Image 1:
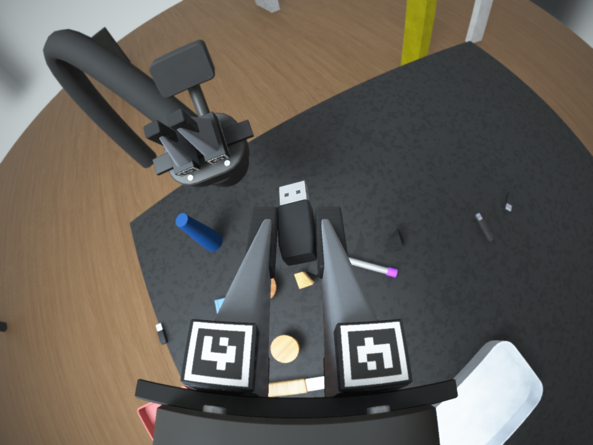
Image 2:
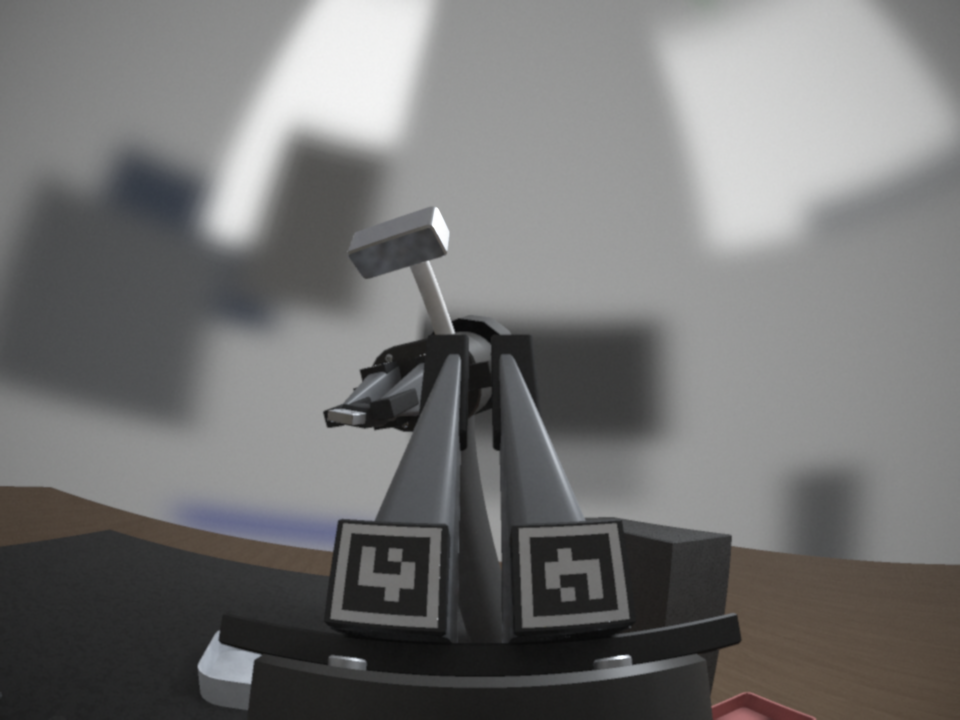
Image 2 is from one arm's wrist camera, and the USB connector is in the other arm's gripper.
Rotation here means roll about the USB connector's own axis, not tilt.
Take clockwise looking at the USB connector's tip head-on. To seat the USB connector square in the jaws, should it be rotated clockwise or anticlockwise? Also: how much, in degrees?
17.0° anticlockwise
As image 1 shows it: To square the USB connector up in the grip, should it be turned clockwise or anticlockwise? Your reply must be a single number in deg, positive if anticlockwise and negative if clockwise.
-17.0
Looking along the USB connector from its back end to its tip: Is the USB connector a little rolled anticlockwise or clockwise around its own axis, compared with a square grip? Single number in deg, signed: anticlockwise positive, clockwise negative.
+17.0
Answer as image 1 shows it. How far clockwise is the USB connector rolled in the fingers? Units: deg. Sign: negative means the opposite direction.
-17.0
